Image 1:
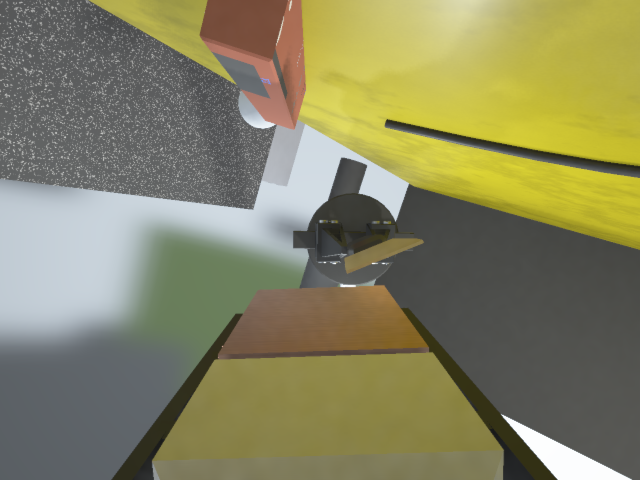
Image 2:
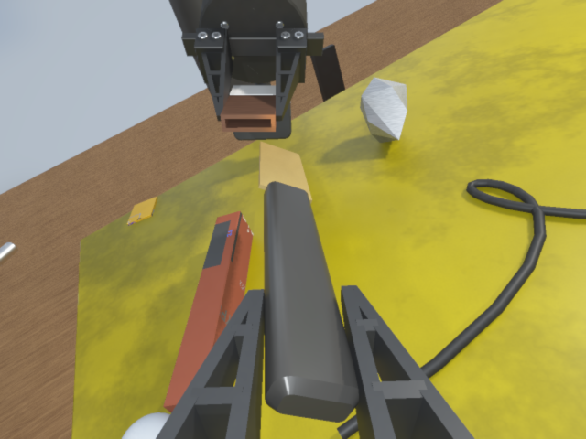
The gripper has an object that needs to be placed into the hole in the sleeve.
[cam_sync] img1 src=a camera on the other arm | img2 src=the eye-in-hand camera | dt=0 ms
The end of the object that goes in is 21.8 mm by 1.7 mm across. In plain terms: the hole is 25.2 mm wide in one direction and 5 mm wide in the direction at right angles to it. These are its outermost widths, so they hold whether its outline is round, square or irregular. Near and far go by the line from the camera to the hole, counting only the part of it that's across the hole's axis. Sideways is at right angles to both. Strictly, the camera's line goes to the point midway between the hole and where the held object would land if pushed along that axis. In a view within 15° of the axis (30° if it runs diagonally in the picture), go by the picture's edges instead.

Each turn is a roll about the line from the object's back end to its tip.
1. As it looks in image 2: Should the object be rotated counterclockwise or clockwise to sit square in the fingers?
Counterclockwise
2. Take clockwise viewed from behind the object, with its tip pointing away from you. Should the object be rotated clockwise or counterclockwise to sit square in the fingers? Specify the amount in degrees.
23 deg counterclockwise
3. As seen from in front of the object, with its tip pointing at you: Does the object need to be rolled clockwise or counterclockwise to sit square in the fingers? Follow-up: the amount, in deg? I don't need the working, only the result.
23 deg clockwise
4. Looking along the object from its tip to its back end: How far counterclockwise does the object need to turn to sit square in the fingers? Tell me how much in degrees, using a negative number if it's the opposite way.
-23
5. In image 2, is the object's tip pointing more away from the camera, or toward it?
Away
